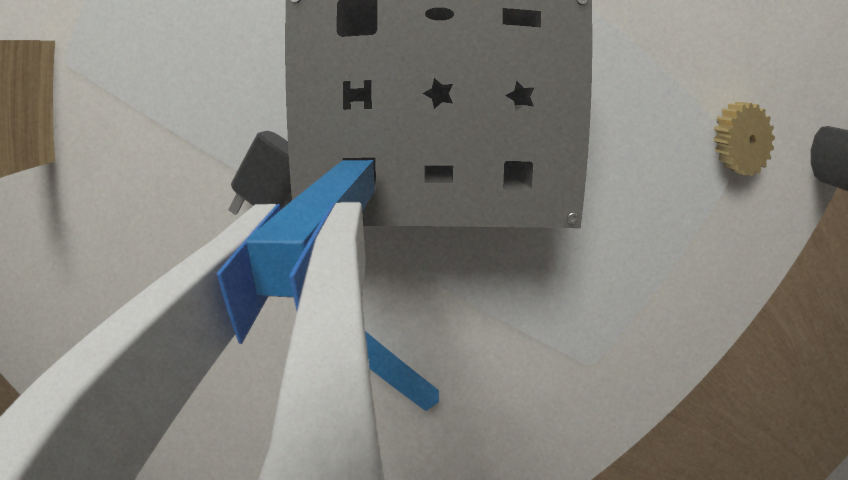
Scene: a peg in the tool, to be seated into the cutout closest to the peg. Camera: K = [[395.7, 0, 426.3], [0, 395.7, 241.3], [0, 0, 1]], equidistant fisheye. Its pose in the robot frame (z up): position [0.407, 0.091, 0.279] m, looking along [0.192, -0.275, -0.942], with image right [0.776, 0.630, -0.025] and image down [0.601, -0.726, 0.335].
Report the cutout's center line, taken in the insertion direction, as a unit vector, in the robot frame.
[0.00, 0.00, -1.00]
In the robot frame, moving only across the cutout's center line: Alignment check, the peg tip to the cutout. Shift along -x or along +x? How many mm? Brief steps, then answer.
Move right ≈ -1.1 mm, along [0.78, 0.63, 0.00]
Move down in the image ≈ 0.7 mm, along [0.63, -0.78, 0.00]
x: -1.1 × 0.78 + 0.7 × 0.63 = -0.4 mm
=> -x, 0.4 mm
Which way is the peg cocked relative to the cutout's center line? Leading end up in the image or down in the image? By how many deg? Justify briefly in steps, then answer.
Leading end at (358, 175)
50 mm back along its center line: (329, 208)
If it were straight, that would be at (330, 202)
The difference has a component of 6.1 px down in the image
At about 2.9 px/mm, that's 6.1 / 2.9 = 2.1 mm
Its back end leans asin(2.1 / 50) = 2° that way, so its leading end points up in the image
=> up, 2°
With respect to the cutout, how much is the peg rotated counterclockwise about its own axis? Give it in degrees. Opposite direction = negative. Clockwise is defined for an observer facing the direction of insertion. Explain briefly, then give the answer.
Across its leading end, its midline runs from (344, 176) to (373, 175)
Matched to the cutout, that would run from (344, 176) to (373, 175)
So it's rolled about 0°
=> 0
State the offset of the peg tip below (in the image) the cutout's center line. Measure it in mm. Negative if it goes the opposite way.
-0.7
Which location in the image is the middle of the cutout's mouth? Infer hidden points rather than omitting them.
(359, 174)
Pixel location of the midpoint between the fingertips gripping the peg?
(309, 233)
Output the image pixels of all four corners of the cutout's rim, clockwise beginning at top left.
(342, 158), (375, 157), (376, 190), (343, 190)
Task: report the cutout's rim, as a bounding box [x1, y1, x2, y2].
[342, 157, 376, 190]
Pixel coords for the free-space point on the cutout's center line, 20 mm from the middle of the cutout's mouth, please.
(350, 182)
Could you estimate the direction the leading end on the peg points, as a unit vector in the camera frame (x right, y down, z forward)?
[0.03, -0.37, 0.93]
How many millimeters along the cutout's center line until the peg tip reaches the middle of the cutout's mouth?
Can't tell exactly when looking along the axis: probably 0 to 11 mm. A look from the side would settle it.
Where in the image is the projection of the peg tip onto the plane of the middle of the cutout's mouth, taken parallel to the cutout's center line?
(361, 172)
